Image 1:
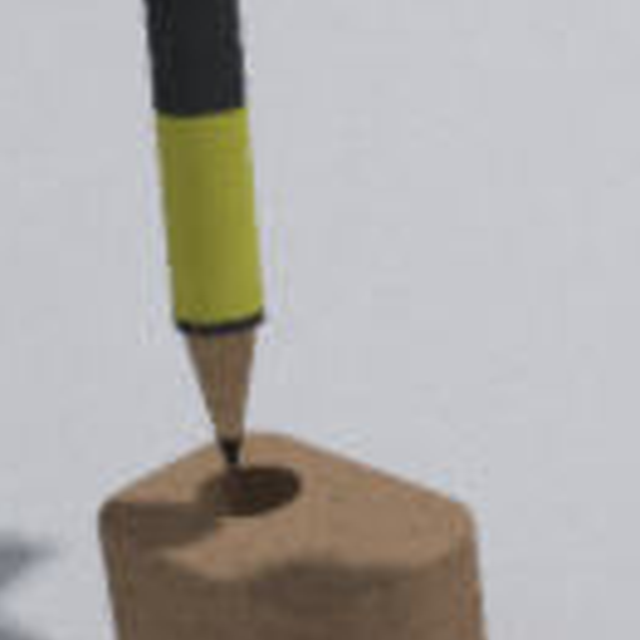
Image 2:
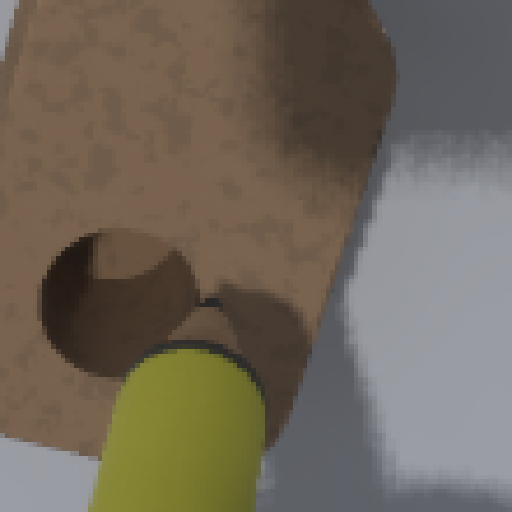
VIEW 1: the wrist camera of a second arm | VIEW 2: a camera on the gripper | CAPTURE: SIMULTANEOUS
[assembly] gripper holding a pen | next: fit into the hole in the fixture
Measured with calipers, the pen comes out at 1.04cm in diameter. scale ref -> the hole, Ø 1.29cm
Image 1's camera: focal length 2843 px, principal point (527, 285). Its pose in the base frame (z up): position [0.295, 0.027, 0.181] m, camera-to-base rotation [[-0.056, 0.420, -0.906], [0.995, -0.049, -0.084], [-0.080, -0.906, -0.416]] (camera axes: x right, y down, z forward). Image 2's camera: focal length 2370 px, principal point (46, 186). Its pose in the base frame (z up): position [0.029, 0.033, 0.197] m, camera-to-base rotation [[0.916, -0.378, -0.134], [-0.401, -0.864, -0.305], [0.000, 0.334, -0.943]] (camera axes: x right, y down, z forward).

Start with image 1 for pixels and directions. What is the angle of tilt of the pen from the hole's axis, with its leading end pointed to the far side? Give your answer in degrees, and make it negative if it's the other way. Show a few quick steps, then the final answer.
If it were straight, the pen would be seen about 62° from end-on
It's seen about 71° from end-on
Its back end leans 71 - 62 = 9° to the far side, so its leading end points to the near side
=> -9
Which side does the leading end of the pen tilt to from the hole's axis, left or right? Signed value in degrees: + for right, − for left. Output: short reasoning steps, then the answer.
Leading end at (232, 471)
30 mm back along its center line: (209, 214)
If it were straight, that would be at (198, 228)
The difference has a component of 12.9 px right
At about 9.13 px/mm, that's 12.9 / 9.13 = 1.4 mm
Its back end leans asin(1.4 / 30) = 3° that way, so its leading end points left
=> -3
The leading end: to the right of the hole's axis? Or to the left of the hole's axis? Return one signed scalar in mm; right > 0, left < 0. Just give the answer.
-1.5
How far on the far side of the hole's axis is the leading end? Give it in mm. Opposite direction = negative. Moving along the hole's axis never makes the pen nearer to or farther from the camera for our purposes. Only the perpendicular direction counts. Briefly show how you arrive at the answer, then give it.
Image 1: leading end at (232, 471), hole at (248, 490)
Image 2: leading end at (212, 300), hole at (119, 304)
Let g be the gap along the axis, d the offset away from image 1's camera, and s the offset to the right in image 1
s ≈ -1.5 mm
In image 1 it looks 2.5 mm out along the axis: 0.88 g + 0.47 d = 2.5
In image 2 it looks 7.1 mm across the axis (right is positive): -0.85 d - 0.52 s = 7.1
Solving: g = 6.8 mm, d = -7.4 mm
=> -7.4
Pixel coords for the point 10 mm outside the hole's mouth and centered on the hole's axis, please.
(238, 414)
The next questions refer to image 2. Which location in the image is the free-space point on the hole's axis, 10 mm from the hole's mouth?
(123, 355)
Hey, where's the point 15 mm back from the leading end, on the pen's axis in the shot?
(195, 389)
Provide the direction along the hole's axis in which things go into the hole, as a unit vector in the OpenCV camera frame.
[0.00, -0.33, 0.94]
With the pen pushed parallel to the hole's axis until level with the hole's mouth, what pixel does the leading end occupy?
(207, 268)
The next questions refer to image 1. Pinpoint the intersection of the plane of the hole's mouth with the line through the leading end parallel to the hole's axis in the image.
(239, 522)
